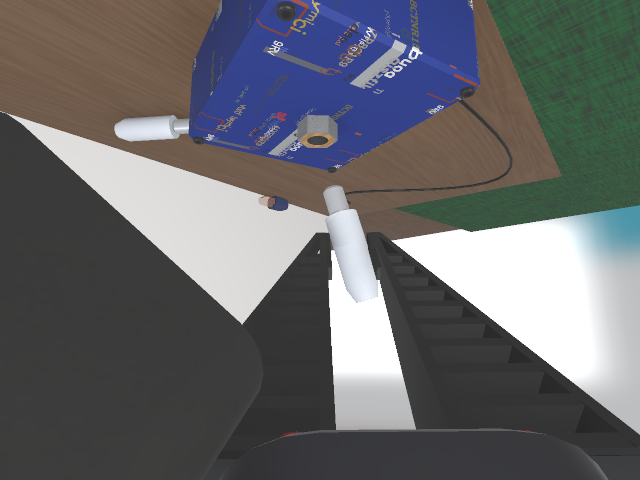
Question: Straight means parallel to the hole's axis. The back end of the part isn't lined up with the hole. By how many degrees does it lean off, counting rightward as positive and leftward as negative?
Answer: +16°
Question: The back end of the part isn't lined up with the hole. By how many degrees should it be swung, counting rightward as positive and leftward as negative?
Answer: -16°
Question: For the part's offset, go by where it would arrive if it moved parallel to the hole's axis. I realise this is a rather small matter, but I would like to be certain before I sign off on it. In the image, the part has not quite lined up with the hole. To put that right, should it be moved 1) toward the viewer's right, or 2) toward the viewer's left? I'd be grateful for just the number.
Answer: 2
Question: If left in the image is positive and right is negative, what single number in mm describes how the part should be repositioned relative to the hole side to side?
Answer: +6.5 mm
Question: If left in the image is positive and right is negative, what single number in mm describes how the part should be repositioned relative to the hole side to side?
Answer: +6.5 mm
